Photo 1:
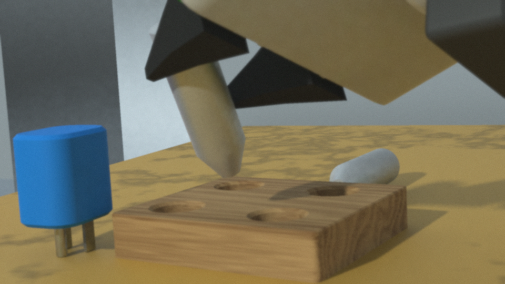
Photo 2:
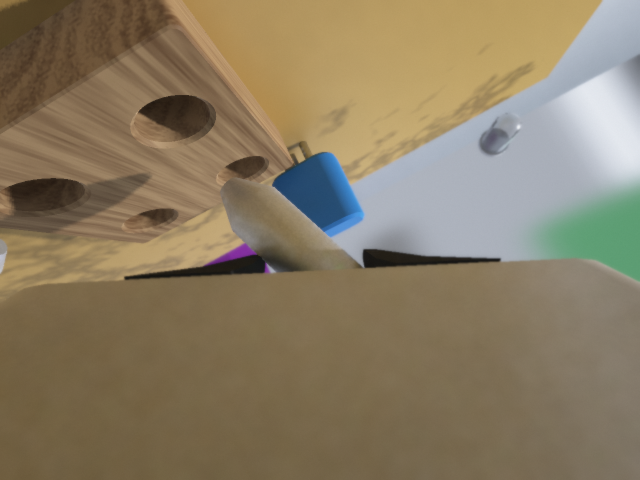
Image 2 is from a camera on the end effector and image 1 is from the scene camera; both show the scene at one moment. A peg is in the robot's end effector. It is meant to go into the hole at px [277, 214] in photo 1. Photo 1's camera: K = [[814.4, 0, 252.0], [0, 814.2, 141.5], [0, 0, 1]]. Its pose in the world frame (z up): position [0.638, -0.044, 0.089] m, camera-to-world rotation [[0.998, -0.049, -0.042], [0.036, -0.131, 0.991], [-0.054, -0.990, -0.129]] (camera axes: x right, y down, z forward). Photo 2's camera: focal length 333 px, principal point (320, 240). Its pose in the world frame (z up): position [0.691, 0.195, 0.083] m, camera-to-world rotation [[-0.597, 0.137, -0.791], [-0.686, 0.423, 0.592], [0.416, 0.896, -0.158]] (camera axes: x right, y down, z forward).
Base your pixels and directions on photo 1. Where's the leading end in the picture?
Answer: (230, 172)
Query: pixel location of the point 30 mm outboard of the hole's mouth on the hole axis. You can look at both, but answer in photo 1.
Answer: (273, 138)
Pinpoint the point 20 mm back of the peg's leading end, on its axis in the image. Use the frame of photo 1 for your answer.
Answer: (214, 129)
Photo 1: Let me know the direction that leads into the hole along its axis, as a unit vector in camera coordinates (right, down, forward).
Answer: [0.05, 0.99, 0.13]
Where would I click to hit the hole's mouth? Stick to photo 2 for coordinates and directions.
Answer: (175, 124)
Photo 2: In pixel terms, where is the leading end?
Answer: (229, 186)
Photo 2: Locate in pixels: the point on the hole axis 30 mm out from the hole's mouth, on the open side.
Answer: (212, 213)
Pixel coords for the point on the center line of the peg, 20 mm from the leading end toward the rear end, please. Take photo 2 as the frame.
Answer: (270, 224)
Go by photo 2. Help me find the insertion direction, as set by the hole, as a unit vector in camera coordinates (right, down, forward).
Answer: [-0.42, -0.90, 0.16]
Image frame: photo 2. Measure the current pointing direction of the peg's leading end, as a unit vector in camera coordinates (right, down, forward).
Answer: [-0.73, -0.67, 0.13]
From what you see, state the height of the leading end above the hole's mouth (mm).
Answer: 16
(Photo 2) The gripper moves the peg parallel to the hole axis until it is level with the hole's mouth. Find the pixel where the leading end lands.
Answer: (212, 147)
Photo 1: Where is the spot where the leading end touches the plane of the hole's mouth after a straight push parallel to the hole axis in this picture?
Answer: (232, 211)
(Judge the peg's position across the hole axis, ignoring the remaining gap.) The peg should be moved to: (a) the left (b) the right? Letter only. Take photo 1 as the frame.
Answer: b
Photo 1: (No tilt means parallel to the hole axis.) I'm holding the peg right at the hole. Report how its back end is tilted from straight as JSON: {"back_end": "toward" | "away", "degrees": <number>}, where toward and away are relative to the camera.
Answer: {"back_end": "toward", "degrees": 17}
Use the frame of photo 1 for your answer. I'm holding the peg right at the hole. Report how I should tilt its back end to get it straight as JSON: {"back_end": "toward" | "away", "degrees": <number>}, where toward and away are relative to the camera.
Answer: {"back_end": "away", "degrees": 17}
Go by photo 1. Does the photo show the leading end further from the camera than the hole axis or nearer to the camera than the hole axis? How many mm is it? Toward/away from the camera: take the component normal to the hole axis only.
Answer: 10 mm further
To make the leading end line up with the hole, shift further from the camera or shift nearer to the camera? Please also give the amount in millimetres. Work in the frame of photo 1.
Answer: 10 mm nearer
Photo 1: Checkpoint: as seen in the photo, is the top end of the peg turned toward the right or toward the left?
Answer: left
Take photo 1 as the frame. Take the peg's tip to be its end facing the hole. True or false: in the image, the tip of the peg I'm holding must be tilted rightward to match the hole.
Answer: False
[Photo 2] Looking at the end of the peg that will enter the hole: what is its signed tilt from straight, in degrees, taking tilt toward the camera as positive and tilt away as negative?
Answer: -4°
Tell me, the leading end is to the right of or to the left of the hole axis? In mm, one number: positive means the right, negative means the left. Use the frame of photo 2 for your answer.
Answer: +8
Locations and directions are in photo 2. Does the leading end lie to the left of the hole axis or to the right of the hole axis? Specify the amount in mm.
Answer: 8 mm right
